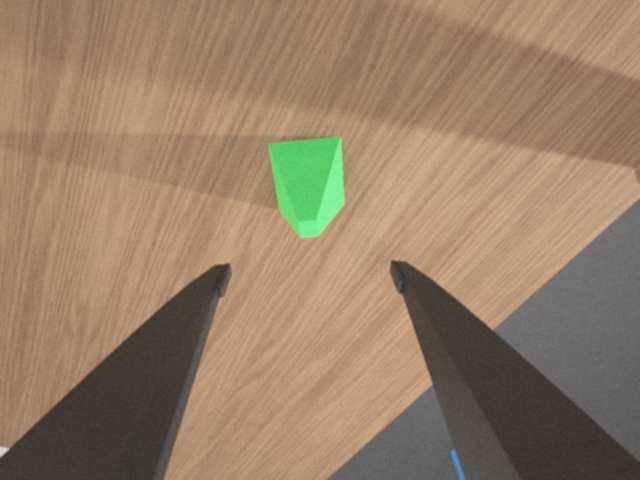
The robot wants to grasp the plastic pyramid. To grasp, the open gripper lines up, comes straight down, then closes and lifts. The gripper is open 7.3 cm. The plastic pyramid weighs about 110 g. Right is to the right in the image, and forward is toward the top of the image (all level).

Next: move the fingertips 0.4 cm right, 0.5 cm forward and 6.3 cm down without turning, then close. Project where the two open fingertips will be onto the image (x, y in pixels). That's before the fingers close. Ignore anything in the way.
(257, 204) and (374, 202)

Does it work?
Yes
